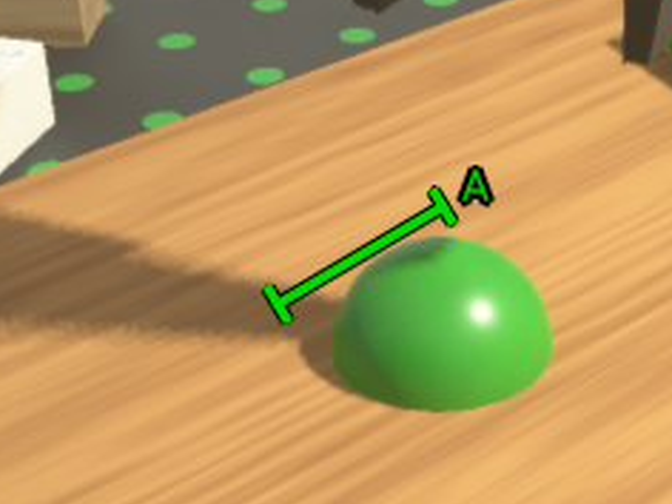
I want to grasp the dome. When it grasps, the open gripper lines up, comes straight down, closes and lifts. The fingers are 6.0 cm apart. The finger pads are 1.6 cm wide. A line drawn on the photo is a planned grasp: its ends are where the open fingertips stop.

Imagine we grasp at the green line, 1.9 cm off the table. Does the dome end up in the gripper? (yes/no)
no
